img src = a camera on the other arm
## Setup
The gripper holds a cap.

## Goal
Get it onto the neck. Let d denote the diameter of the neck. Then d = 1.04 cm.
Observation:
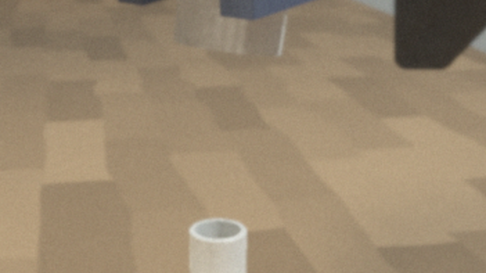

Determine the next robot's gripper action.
Tilt the cap's top 7° to the left and 6° toward the viewer, pivoting on its leading end. Shift the cap 1 mm to the left and 3 mm away from the viewer. Then push it straight on.
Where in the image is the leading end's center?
(227, 47)
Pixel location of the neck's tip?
(217, 229)
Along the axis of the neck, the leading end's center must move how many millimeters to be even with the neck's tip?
31 mm
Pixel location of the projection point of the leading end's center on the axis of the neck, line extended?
(218, 44)
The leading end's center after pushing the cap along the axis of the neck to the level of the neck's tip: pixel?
(225, 235)
